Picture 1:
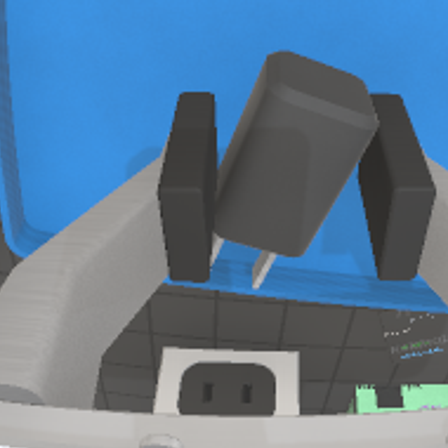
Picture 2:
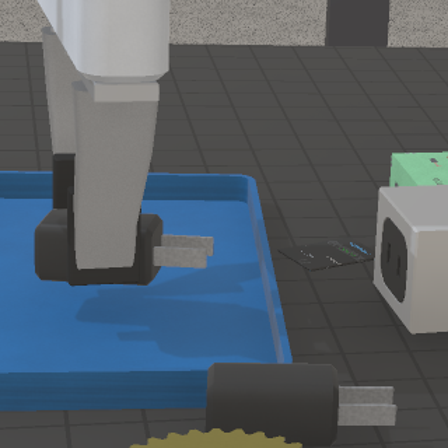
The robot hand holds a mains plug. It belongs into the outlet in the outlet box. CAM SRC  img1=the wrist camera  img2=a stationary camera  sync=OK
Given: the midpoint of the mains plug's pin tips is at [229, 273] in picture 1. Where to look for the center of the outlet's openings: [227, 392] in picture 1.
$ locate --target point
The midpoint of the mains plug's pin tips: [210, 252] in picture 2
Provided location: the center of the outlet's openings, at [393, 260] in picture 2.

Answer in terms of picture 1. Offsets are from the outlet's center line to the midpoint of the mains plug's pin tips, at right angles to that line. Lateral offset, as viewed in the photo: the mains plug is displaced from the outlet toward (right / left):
Right
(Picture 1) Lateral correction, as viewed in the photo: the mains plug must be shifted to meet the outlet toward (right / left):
Left
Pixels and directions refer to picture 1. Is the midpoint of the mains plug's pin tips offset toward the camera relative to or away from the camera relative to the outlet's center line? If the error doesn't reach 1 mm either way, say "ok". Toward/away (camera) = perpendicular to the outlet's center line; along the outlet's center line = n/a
toward
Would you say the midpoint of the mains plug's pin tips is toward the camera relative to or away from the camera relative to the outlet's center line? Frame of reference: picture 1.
toward
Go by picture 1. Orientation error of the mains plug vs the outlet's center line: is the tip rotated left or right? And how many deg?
left, 21°
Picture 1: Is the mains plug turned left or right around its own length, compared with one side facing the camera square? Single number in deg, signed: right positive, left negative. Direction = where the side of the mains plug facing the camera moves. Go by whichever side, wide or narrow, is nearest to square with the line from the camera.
17
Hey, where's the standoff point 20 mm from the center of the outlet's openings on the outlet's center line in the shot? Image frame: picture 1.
[224, 358]
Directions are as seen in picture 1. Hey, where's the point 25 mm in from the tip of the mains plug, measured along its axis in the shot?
[267, 198]
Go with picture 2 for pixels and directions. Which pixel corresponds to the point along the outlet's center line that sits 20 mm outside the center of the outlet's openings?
[337, 263]
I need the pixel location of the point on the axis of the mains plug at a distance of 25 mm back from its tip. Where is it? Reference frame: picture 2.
[134, 248]
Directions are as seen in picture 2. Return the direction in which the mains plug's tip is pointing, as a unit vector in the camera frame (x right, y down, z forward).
[1.00, 0.05, 0.04]
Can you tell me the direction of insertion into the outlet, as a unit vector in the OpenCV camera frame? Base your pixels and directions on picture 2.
[0.92, -0.03, 0.39]
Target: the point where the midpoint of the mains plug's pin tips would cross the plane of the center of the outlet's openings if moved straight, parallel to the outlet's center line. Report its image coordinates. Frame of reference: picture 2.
[391, 243]
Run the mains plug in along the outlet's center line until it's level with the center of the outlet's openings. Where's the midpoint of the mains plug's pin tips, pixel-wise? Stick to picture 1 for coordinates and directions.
[237, 405]
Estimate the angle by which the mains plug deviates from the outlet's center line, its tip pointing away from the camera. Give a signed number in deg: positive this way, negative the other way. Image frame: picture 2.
-20
